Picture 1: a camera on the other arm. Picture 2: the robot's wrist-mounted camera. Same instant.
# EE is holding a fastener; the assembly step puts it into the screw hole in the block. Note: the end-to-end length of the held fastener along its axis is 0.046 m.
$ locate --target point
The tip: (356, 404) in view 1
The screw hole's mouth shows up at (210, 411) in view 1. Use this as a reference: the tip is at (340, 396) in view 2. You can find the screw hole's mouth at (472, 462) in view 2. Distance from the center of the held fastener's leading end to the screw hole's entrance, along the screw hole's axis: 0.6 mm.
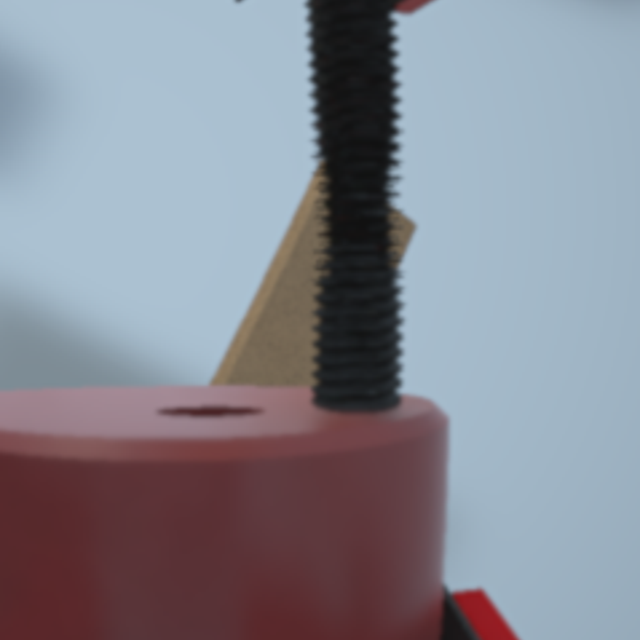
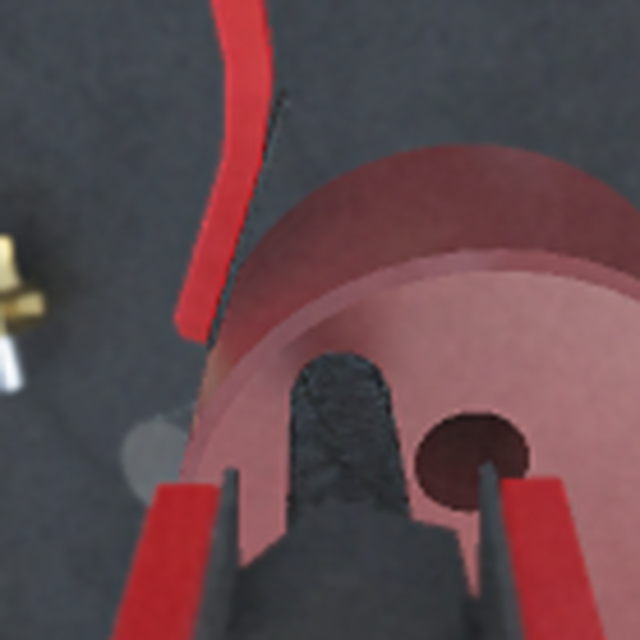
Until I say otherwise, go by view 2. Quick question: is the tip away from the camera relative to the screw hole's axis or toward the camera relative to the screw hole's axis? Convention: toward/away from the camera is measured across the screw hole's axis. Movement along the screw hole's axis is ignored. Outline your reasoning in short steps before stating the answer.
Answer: View 2: tip at (340, 396), screw hole at (472, 462)
View 1: tip at (356, 404), screw hole at (210, 411)
Let g be the gap along the axis, d the offset away from view 2's camera, and s the offset to the right in view 2
s ≈ -10.1 mm
In view 2 it looks -7.0 mm out along the axis: 0.47 g + 0.88 d + 0.08 s = -7.0
In view 1 it looks 0.3 mm out along the axis: 0.99 g + 0.09 d - 0.04 s = 0.3
Solving: g = 0.6 mm, d = -7.3 mm
Answer: toward
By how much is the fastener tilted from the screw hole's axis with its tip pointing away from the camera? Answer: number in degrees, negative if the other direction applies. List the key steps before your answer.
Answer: If it were straight, the fastener would be seen about 25° from end-on
It's seen about 18° from end-on
Its rear end leans 25 - 18 = 7° toward the camera, so its tip points away from the camera
Answer: 7
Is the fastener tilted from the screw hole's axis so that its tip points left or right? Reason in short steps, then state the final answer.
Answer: Tip at (340, 396)
30 mm back along its center line: (351, 550)
If it were straight, that would be at (333, 600)
The difference has a component of 22.3 px right
At about 16.8 px/mm, that's 22.3 / 16.8 = 1.3 mm
Its rear end leans asin(1.3 / 30) = 2° that way, so its tip points left
Answer: left
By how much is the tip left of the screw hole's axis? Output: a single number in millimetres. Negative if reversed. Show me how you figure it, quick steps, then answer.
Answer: Tip at (340, 396), screw hole at (472, 462)
Gap along the axis ≈ 0.6 mm
Pushed straight in, it lands at (340, 393)
Its miss has a component of 127.1 px left
Scale that way ≈ 12.58 px/mm
Offset = 127.1 / 12.58 = 10.1 mm
Answer: 10.1
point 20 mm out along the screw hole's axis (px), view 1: (208, 180)
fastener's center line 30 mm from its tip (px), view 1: (352, 41)
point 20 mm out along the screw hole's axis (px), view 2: (491, 593)
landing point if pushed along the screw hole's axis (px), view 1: (356, 411)
